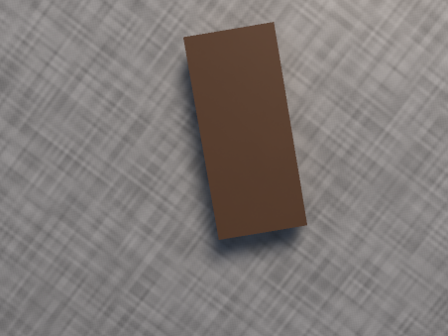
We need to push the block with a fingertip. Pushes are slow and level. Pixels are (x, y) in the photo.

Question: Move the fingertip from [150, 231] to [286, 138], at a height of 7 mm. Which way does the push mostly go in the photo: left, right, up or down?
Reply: right

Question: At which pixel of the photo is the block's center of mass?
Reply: [247, 131]

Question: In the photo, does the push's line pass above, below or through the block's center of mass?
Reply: Below it

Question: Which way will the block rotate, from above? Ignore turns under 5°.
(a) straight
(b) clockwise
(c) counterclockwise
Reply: c
